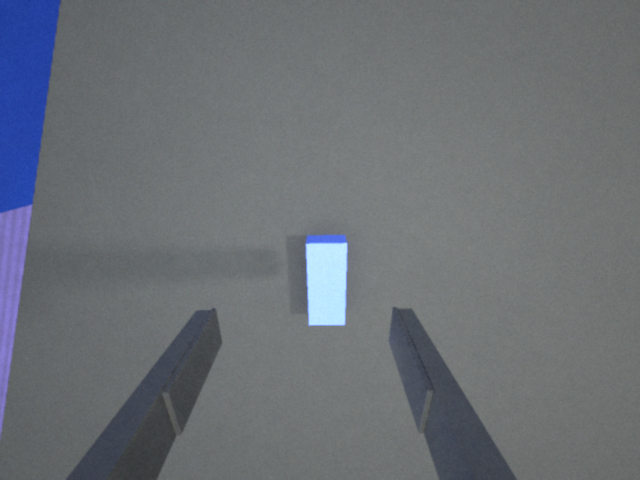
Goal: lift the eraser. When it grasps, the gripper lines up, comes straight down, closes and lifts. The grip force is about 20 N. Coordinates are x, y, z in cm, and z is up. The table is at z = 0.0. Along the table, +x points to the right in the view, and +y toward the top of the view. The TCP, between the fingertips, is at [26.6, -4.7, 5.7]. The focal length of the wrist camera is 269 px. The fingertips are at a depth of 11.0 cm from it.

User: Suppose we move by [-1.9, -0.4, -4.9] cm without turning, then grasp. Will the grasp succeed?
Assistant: No.

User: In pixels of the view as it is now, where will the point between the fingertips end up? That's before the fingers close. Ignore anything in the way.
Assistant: [276, 273]

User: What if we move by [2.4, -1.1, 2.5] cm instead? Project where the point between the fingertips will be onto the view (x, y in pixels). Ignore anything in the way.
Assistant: [372, 400]

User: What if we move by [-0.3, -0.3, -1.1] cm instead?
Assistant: [300, 313]
